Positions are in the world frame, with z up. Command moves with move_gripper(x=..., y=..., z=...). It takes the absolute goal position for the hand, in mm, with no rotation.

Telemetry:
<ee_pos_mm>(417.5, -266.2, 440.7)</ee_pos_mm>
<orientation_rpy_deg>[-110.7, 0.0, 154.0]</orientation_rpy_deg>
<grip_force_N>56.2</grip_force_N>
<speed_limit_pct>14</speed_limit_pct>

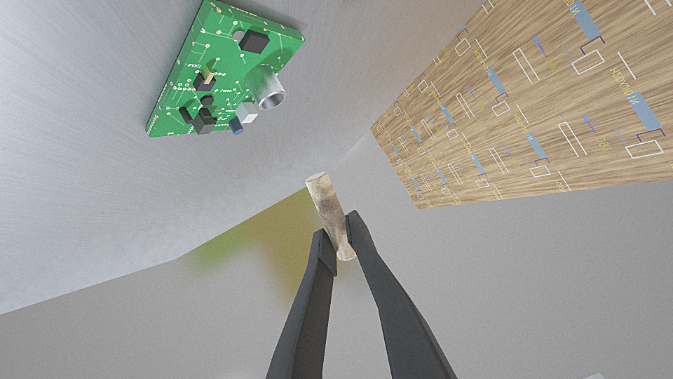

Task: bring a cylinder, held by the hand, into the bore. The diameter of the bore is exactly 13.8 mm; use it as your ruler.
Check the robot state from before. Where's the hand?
(417.5, -266.2, 440.7)
